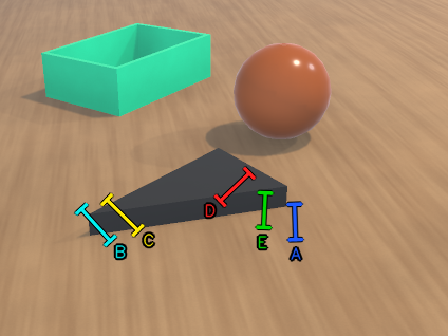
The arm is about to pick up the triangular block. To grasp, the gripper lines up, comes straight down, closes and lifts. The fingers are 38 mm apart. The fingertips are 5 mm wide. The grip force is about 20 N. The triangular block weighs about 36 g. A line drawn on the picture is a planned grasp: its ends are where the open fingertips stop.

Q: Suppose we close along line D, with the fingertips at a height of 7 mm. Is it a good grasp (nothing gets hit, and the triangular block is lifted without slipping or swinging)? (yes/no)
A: no
